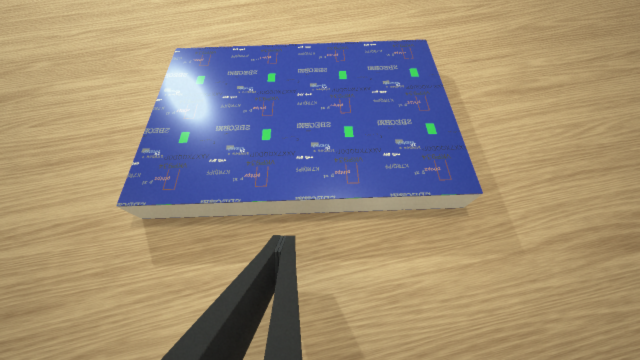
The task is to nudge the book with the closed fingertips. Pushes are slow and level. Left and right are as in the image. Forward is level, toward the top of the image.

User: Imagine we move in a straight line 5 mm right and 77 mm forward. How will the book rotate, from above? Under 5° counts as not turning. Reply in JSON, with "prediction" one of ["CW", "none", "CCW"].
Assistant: {"prediction": "none"}

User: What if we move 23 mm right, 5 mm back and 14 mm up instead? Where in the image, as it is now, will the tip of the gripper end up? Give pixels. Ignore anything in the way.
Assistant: (324, 256)

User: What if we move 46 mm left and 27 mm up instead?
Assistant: (179, 241)

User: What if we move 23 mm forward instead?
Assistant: (287, 215)

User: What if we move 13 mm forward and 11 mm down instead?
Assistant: (288, 234)
